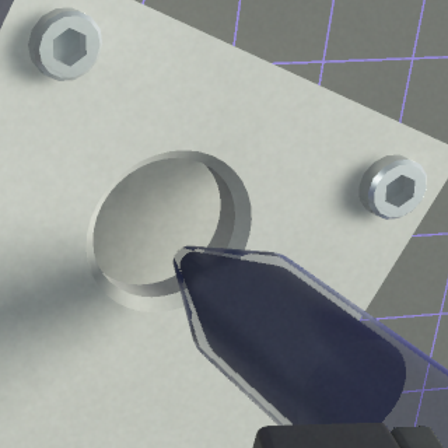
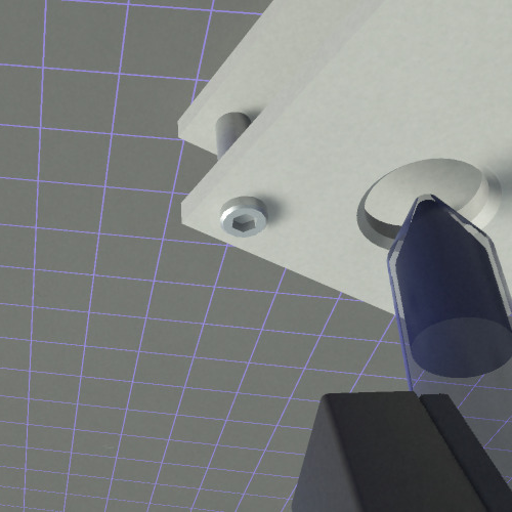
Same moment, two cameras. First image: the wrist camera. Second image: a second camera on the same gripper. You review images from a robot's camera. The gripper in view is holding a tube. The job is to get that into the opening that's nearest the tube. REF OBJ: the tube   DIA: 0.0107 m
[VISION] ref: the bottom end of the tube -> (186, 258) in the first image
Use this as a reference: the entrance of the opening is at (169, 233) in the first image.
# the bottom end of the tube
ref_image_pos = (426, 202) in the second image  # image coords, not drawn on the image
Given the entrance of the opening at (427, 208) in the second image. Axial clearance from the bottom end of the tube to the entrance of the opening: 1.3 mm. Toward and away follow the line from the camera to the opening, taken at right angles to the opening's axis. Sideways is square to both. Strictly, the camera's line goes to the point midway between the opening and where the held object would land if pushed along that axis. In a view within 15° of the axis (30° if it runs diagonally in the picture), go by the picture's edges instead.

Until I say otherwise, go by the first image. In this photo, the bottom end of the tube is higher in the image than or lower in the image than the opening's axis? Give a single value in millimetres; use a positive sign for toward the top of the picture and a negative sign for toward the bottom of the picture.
-0.7
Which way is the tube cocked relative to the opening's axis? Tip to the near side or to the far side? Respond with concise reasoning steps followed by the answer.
If it were straight, the tube would be seen about 36° from end-on
It's seen about 42° from end-on
Its tail end leans 42 - 36 = 6° to the far side, so its tip points to the near side
Answer: Near side
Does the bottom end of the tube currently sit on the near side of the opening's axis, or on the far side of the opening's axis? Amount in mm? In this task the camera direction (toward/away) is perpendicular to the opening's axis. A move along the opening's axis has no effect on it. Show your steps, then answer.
The first image: tip at (186, 258), opening at (169, 233)
The second image: tip at (426, 202), opening at (427, 208)
Let g be the gap along the axis, d the offset away from the first image's camera, and s the offset downward in the first image
s ≈ 0.7 mm
In the first image it looks 2.6 mm out along the axis: 0.57 g + 0.82 d - 0.01 s = 2.6
In the second image it looks -0.6 mm out along the axis: 0.73 g - 0.66 d - 0.2 s = -0.6
Solving: g = 1.4 mm, d = 2.2 mm
Answer: Far side, 2.2 mm
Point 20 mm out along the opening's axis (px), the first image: (288, 335)
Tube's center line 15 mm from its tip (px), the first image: (288, 342)
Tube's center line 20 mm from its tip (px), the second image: (457, 330)
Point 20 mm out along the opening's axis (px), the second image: (474, 341)
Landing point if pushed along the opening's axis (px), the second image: (423, 194)
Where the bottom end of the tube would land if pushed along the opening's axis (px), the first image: (179, 253)
